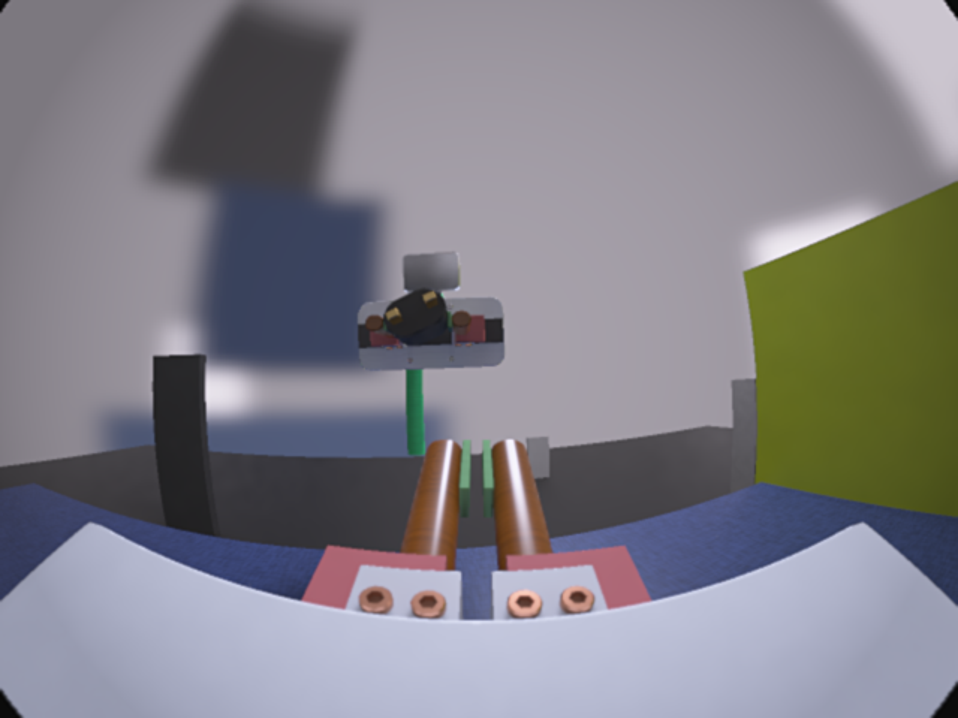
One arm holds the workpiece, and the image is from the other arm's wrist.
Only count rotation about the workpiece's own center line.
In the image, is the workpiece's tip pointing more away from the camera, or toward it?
Toward
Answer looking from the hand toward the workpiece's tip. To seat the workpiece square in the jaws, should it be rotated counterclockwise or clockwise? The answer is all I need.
Counterclockwise
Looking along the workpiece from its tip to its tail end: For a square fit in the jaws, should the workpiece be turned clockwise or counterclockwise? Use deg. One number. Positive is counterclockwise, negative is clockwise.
-23
